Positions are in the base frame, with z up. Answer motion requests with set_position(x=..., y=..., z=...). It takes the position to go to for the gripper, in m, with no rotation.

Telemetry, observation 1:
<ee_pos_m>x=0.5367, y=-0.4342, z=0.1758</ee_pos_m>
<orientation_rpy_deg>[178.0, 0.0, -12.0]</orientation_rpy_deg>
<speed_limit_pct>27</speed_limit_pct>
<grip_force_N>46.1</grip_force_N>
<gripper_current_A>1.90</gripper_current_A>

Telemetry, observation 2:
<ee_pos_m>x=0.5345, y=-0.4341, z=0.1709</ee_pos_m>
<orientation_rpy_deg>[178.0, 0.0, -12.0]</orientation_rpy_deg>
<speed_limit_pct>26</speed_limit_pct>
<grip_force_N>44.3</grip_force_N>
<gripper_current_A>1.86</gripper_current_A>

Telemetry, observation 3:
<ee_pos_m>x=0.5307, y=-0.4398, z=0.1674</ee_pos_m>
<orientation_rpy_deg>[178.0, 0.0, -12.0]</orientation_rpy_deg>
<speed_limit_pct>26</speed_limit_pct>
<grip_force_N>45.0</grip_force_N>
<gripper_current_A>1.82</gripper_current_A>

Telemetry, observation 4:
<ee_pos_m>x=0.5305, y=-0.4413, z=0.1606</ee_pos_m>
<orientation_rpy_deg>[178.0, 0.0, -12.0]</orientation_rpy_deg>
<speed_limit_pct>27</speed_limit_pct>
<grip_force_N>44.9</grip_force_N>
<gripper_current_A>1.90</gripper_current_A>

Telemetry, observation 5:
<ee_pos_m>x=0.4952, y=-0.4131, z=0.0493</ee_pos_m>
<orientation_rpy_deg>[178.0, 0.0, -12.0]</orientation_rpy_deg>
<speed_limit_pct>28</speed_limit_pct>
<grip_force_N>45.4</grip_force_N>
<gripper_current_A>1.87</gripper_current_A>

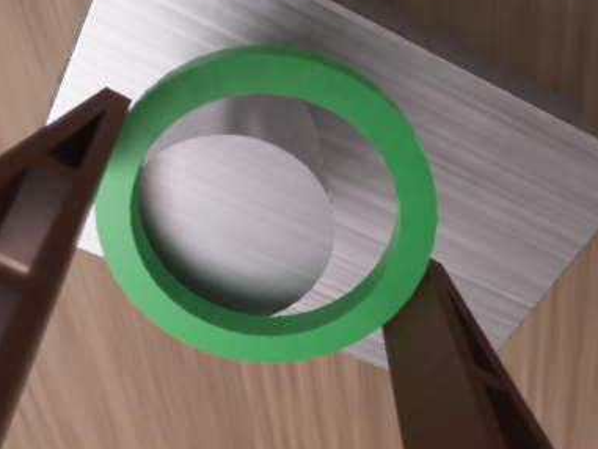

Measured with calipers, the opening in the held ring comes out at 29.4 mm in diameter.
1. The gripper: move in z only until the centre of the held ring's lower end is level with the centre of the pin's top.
set_position(x=0.4952, y=-0.4131, z=0.0475)
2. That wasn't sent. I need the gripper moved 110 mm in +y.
set_position(x=0.4952, y=-0.3031, z=0.0493)
